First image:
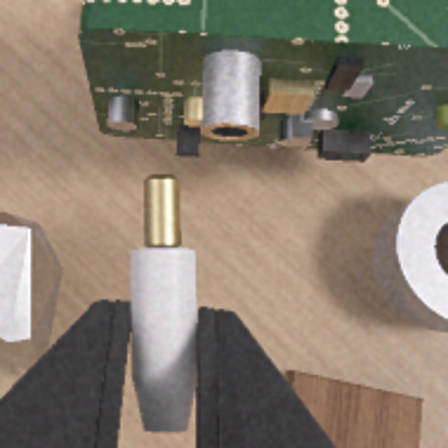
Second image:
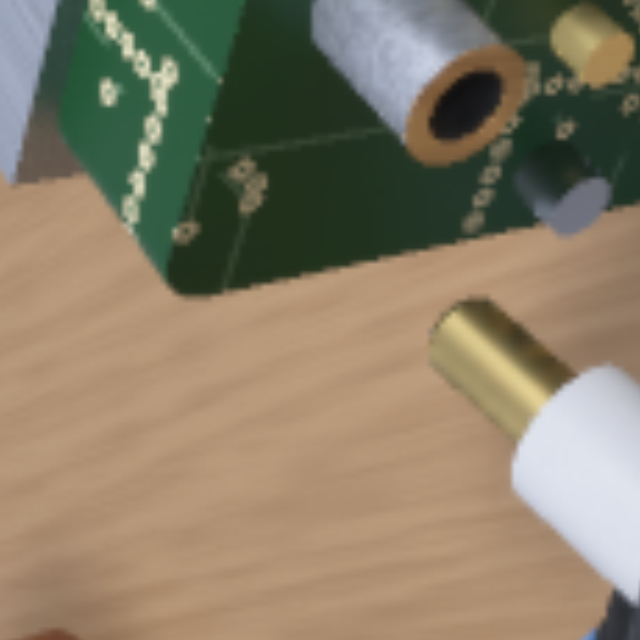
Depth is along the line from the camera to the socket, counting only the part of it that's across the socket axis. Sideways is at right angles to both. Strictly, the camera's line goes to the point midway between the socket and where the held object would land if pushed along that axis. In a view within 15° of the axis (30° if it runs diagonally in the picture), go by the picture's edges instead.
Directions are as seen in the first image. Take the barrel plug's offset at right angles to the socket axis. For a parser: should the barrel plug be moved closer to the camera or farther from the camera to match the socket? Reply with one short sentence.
It should be moved farther from the camera.
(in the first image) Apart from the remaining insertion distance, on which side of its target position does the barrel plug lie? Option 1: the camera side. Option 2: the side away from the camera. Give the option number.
1
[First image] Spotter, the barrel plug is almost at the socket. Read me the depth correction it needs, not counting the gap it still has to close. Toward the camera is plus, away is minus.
-4 mm
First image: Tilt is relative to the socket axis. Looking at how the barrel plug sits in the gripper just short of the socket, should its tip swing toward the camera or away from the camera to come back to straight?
Its tip should swing 5° away from the camera.
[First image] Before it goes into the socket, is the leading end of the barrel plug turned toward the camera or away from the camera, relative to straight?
toward
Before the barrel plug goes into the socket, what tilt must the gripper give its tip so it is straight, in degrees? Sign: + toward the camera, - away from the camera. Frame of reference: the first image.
-5°
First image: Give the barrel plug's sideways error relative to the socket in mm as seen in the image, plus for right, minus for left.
-10 mm
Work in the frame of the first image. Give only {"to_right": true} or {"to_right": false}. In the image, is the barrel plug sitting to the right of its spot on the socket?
{"to_right": false}
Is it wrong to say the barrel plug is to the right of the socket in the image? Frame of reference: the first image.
Yes
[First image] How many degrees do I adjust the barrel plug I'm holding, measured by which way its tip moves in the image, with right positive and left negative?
4°
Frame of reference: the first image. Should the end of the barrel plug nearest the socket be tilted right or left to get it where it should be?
right
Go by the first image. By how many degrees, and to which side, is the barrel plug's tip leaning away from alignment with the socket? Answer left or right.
4 degrees, left
